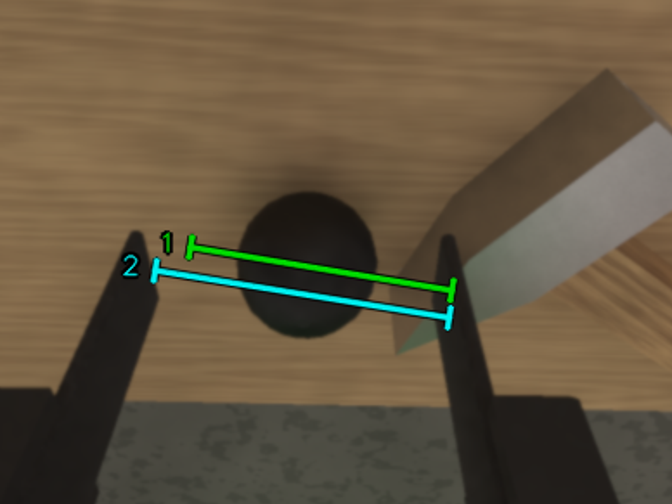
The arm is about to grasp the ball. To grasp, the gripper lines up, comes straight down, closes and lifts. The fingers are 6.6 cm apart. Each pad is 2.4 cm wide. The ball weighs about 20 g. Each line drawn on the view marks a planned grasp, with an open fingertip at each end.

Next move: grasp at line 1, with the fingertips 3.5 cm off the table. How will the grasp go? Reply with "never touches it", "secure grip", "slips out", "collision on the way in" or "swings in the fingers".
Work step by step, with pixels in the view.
Open fingertips: (190, 247) and (451, 290)
Way in: clear.
The fingers overlap it by 0.4 cm from their tips.
They meet a corner or a slope.
That's too steep for friction to hold.
Answer: slips out
